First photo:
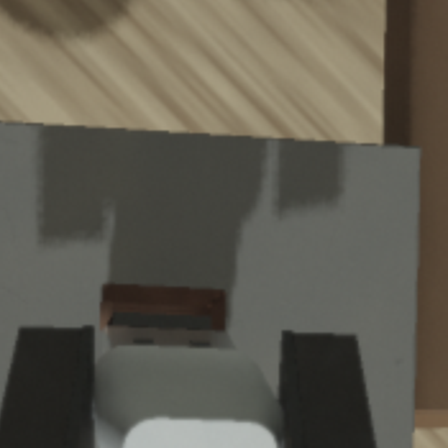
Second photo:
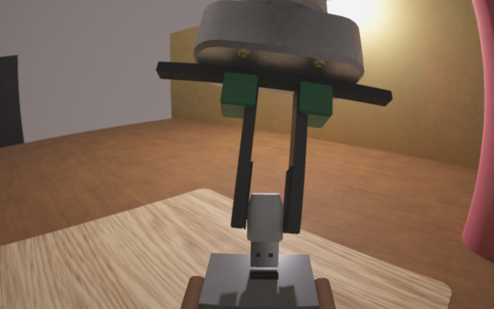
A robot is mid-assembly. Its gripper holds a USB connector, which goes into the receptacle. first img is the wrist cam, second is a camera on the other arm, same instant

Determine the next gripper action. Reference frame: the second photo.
Swing the USB connector's rear end 21° nearer to the camera, pivoting on its tip. Shift the USB connector 4.2 mm nearer to the camera. Then push it straight in.
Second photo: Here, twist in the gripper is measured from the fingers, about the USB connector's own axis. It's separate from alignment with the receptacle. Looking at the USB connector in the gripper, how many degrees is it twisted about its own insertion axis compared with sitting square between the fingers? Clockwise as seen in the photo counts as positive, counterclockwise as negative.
3°
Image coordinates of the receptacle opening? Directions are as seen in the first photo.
[163, 310]
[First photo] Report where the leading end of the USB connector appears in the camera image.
[165, 350]
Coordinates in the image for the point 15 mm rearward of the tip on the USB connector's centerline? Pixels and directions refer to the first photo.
[179, 394]
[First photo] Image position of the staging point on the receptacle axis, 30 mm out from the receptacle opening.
[202, 258]
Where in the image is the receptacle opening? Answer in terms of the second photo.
[264, 275]
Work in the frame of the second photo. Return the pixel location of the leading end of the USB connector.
[264, 265]
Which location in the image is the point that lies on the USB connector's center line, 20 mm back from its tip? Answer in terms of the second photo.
[265, 221]
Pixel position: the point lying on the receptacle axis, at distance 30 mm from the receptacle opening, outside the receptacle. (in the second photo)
[266, 217]
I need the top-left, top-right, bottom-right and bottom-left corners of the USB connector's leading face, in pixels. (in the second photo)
[250, 263], [277, 263], [278, 267], [250, 267]
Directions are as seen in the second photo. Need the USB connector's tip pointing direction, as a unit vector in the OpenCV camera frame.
[-0.01, 1.00, -0.03]
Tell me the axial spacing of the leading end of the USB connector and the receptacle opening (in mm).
2.2
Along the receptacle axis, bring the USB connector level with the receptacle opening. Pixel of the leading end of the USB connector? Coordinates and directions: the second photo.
[264, 269]
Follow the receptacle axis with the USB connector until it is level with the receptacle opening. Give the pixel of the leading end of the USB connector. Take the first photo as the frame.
[162, 353]
